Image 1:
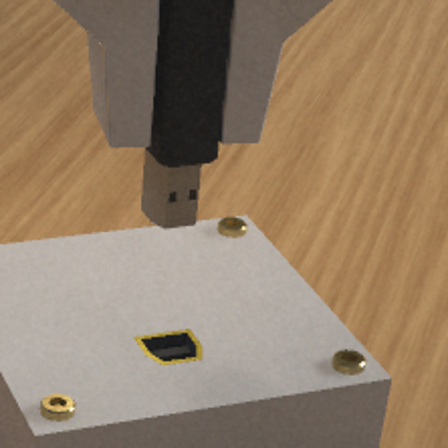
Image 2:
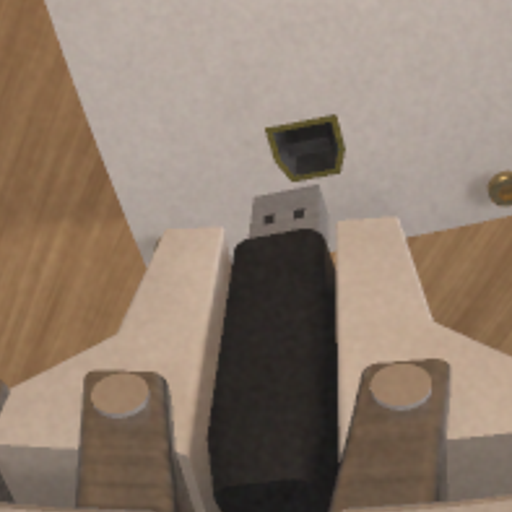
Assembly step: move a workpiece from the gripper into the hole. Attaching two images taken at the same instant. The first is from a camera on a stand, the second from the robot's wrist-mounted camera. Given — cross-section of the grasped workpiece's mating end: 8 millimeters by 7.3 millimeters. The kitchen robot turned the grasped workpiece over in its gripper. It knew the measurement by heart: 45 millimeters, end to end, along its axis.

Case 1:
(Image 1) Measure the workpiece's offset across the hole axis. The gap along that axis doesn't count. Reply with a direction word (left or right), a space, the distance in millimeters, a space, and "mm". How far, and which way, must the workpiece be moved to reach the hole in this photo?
right 1.9 mm
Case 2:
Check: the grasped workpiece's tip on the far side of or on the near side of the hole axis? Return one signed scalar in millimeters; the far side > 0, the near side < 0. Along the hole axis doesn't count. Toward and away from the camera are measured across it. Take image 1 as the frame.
4.0
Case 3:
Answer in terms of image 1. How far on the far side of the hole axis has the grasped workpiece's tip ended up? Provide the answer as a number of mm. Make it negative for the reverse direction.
4.0
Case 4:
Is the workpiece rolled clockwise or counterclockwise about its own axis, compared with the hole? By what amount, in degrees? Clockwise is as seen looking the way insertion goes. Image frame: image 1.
Counterclockwise, 1 deg
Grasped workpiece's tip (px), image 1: (171, 217)
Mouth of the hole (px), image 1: (172, 347)
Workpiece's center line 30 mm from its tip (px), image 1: (186, 39)
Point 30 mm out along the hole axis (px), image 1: (186, 186)
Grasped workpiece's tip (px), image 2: (294, 213)
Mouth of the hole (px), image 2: (308, 150)
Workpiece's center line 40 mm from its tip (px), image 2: (279, 473)
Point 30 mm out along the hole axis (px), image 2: (302, 281)
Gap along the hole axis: 22.3 mm
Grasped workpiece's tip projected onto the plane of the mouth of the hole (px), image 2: (300, 124)
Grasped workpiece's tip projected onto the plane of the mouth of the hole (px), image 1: (161, 334)
